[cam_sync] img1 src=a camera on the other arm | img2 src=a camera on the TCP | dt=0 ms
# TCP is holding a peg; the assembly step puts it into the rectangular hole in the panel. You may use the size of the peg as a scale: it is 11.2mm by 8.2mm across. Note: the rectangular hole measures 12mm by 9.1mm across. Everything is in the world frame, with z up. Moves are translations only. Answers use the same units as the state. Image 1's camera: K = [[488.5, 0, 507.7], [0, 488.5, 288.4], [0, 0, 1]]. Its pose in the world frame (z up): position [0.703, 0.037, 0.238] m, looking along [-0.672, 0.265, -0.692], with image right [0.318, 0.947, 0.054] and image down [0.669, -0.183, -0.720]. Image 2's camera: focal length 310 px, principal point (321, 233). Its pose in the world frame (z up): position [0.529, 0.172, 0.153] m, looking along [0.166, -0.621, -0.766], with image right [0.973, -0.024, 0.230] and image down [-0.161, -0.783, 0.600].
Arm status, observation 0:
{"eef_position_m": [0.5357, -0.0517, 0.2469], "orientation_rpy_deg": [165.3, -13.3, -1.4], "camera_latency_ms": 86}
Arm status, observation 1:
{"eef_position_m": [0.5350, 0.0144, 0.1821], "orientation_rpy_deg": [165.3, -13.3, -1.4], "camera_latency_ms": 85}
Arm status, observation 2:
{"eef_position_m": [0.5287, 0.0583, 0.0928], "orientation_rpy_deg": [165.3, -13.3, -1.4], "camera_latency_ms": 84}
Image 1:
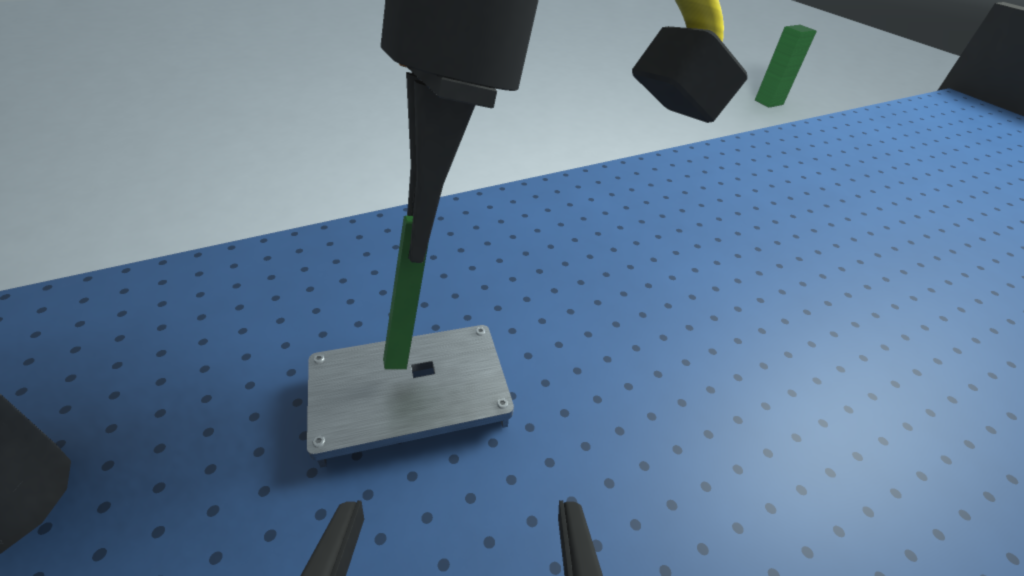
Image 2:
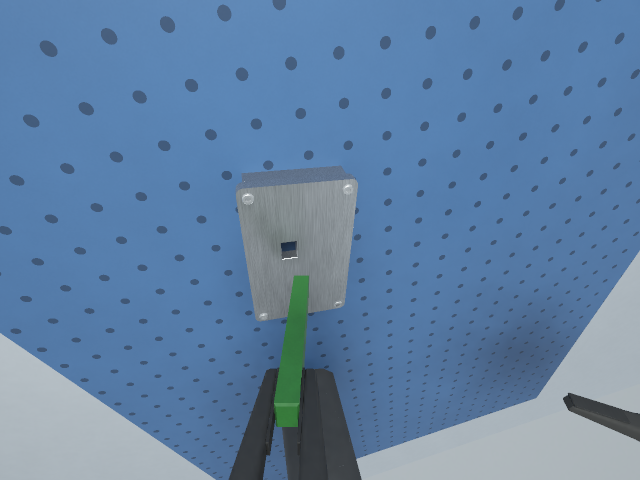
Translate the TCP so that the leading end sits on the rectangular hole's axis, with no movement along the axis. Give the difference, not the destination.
[-0.0037, 0.0144, 0.0000]

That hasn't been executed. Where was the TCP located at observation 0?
[0.5357, -0.0517, 0.2469]
